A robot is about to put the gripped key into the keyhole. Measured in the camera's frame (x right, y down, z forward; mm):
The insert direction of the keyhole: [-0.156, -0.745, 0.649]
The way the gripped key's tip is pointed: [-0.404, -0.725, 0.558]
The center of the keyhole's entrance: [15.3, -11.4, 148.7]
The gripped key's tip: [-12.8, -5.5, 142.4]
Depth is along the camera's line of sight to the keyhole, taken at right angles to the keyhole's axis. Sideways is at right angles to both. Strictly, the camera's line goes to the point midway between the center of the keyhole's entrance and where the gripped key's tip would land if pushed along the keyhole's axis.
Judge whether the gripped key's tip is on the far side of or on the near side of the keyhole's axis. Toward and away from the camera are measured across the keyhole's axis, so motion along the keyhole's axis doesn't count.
Near side

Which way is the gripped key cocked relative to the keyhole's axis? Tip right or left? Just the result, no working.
Left

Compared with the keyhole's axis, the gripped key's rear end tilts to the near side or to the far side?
Far side

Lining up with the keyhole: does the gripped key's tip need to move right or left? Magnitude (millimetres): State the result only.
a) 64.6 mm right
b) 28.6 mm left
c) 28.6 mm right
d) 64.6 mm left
c
